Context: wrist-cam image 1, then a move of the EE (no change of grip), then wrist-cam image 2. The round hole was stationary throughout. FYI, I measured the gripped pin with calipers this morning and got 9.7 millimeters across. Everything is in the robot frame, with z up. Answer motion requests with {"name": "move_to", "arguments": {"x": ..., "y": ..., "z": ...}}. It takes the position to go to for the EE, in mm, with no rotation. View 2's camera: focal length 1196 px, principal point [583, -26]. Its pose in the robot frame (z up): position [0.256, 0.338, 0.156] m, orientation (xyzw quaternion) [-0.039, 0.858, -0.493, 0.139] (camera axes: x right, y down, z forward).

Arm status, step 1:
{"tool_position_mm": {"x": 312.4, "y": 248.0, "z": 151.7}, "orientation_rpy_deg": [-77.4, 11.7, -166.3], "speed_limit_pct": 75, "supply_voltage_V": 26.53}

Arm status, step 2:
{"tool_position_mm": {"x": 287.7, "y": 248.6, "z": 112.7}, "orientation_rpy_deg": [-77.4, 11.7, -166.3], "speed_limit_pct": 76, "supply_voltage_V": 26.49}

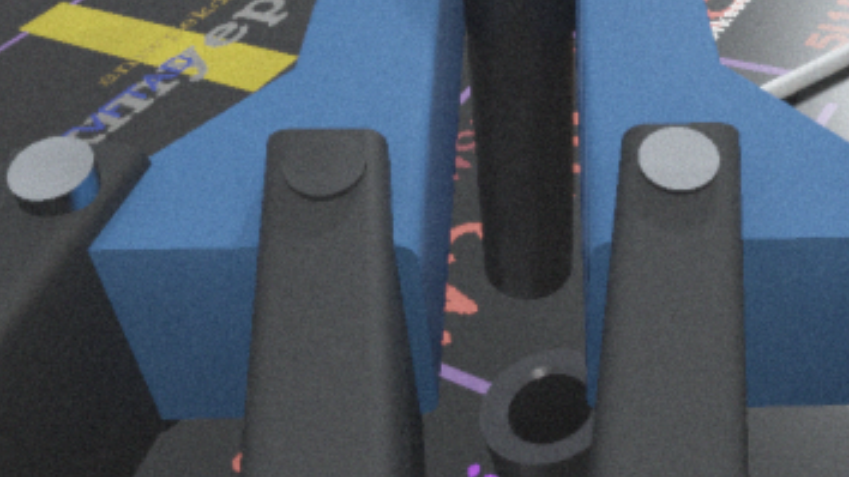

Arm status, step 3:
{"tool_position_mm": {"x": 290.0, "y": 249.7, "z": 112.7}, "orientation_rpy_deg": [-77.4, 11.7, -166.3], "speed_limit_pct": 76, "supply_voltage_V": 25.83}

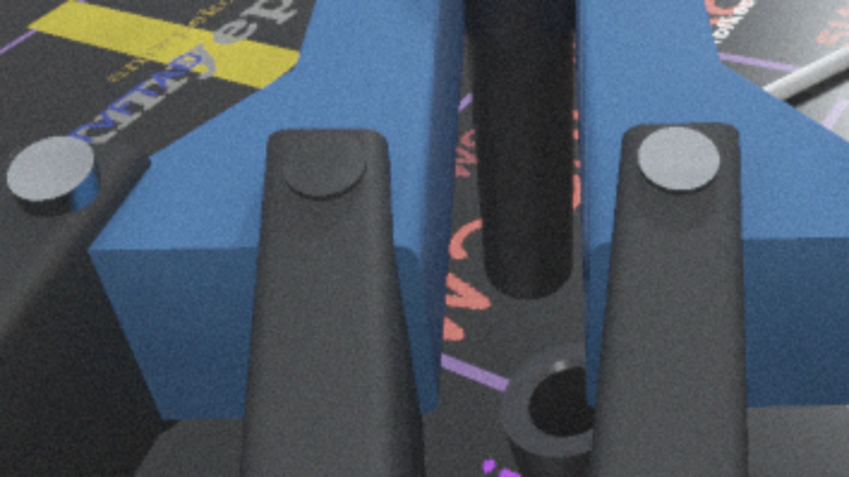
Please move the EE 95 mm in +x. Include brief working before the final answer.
Now at {"x": 290.0, "y": 249.7, "z": 112.7}
Move by {"x": 95.0, "y": 0.0, "z": 0.0}
x: 290.0 + 95.0 = 385.0
y: 249.7 + 0.0 = 249.7
z: 112.7 + 0.0 = 112.7
=> {"name": "move_to", "arguments": {"x": 385.0, "y": 249.7, "z": 112.7}}

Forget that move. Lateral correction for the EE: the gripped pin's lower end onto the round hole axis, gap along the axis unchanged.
{"name": "move_to", "arguments": {"x": 290.0, "y": 249.7, "z": 112.7}}

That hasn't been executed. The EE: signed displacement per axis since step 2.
{"x": 2.3, "y": 1.1, "z": 0.0}

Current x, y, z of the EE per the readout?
{"x": 290.0, "y": 249.7, "z": 112.7}
